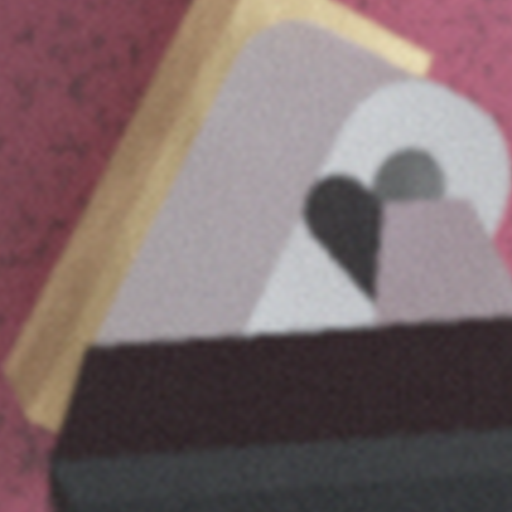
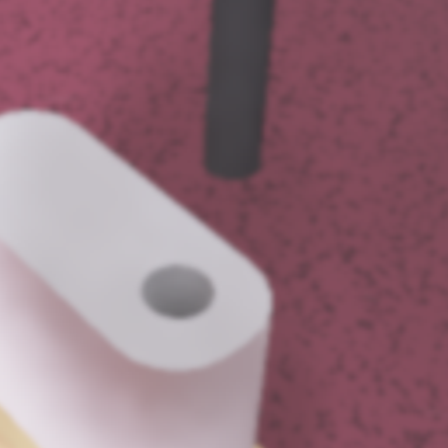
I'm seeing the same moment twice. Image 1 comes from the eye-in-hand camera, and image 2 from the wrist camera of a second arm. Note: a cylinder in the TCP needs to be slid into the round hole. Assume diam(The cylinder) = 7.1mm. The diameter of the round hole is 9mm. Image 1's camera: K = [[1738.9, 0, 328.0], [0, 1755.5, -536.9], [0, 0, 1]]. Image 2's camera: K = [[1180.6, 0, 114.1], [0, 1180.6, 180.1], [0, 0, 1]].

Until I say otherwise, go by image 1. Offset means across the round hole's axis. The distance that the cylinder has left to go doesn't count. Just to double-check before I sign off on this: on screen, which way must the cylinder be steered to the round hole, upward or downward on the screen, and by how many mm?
Downward, 2.3 mm

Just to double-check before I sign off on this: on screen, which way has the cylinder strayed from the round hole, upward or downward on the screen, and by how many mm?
Upward, 2.3 mm

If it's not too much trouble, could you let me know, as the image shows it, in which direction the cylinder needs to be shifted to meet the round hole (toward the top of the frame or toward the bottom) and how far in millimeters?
Toward the bottom of the frame, 2.3 mm

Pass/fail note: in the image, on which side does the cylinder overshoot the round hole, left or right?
Left
